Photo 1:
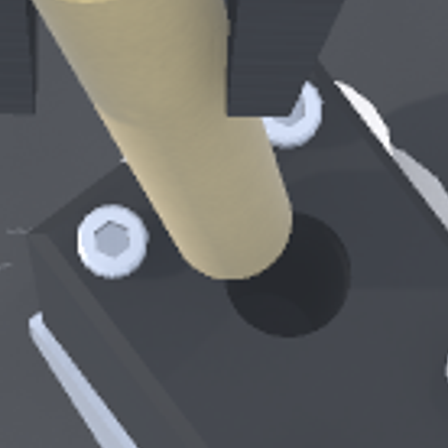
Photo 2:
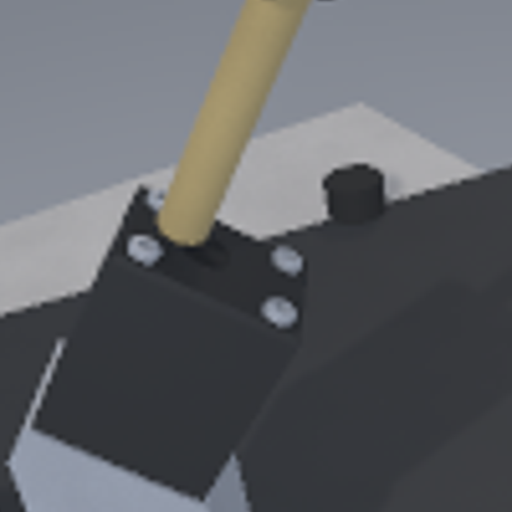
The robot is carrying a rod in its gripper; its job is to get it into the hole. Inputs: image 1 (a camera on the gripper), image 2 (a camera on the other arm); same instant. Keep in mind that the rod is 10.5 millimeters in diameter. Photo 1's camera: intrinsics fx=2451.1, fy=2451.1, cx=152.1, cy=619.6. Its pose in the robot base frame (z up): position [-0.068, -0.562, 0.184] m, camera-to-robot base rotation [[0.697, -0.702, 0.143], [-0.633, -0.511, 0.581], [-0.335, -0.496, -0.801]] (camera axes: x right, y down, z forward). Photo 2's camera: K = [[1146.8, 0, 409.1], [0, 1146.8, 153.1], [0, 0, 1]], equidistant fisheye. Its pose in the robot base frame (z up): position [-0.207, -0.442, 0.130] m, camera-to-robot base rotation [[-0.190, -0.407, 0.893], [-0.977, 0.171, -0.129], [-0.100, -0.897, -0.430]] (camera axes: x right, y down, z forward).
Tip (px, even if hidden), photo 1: (232, 221)
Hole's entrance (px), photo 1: (288, 274)
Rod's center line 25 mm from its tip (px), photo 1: (201, 154)
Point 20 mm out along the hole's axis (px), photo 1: (304, 226)
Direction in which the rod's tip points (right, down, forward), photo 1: [0.13, 0.05, 0.99]
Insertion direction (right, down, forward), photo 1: [-0.01, 0.05, 1.00]
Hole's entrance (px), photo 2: (205, 249)
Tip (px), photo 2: (181, 228)
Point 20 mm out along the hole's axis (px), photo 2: (248, 169)
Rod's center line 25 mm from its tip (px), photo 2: (223, 127)
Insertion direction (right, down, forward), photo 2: [-0.49, 0.79, 0.37]
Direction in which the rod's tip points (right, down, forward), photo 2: [-0.41, 0.77, 0.48]
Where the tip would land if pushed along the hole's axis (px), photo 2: (175, 240)
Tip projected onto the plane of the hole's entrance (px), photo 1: (230, 228)
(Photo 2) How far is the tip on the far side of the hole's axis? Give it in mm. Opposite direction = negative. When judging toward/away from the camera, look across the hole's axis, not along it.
-2.2
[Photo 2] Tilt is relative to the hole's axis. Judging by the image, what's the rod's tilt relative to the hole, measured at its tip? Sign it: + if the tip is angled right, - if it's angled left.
4°
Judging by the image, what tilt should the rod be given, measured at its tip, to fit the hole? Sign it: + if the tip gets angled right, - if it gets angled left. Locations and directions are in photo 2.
-4°
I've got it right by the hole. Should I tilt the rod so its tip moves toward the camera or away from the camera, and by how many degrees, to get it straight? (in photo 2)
Tip toward the camera, 7°
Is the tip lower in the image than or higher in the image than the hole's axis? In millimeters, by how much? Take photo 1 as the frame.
4.0 mm higher
